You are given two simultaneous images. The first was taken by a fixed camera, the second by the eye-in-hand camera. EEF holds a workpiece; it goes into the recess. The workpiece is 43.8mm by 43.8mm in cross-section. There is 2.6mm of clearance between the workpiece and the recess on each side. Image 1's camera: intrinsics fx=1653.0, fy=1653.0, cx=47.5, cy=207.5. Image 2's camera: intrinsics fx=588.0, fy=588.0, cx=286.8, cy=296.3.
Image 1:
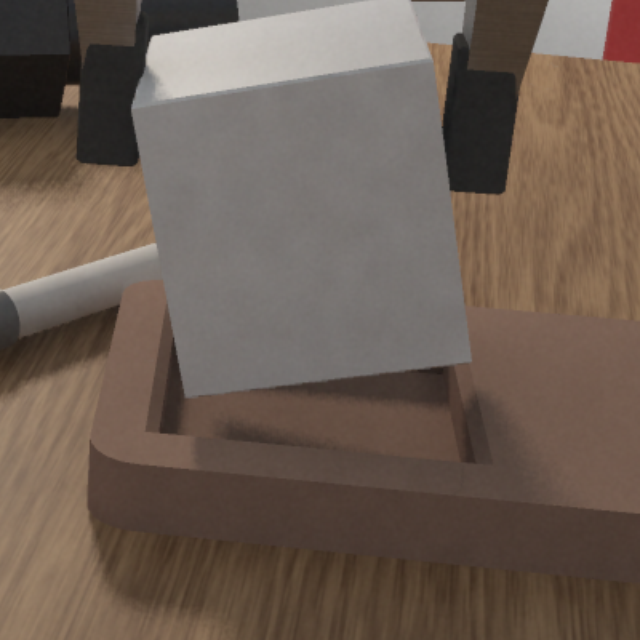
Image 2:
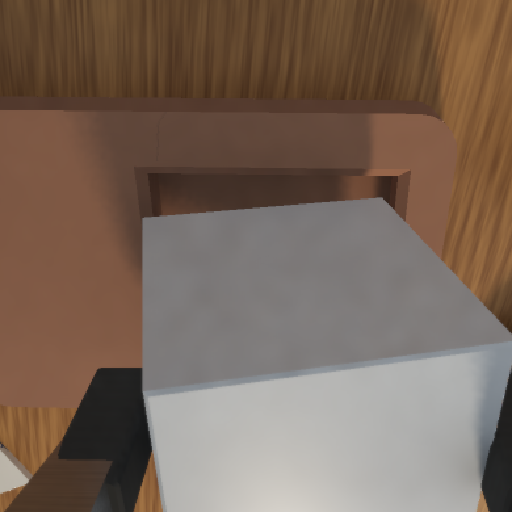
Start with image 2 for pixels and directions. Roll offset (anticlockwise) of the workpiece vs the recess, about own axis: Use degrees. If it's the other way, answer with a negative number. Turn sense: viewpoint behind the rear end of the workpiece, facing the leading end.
0
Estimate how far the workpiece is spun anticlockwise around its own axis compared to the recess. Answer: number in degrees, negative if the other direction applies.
0
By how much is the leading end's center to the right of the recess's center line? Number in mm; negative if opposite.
-0.5
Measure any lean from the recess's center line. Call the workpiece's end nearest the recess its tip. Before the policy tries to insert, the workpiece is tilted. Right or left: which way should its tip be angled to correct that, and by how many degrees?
Right, 14 degrees
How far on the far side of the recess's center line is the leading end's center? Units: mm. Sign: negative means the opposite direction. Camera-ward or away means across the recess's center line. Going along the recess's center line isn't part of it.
-0.4
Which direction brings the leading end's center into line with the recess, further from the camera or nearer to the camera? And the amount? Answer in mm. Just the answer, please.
0.4 mm further
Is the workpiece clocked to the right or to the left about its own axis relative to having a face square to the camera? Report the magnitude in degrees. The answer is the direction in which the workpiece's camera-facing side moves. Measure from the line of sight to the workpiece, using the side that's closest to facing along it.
15 degrees right
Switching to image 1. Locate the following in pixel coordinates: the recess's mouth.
(314,372)
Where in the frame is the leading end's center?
(322,325)
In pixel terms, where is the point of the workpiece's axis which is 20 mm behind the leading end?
(304,213)
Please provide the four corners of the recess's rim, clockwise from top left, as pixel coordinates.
(177,302), (449,326), (478,457), (158,426)
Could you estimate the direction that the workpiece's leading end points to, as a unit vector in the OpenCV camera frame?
[0.19, 0.93, 0.31]
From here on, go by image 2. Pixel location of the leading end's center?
(268,308)
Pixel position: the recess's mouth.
(273,288)
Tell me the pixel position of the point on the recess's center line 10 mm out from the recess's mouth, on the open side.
(270,313)
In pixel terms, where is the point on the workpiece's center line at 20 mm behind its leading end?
(289,369)
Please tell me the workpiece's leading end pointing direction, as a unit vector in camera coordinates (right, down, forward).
[-0.21, -0.50, 0.84]
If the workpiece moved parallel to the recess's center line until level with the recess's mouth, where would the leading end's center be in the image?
(270,286)
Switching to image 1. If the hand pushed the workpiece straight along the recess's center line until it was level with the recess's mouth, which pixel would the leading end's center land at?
(317,374)
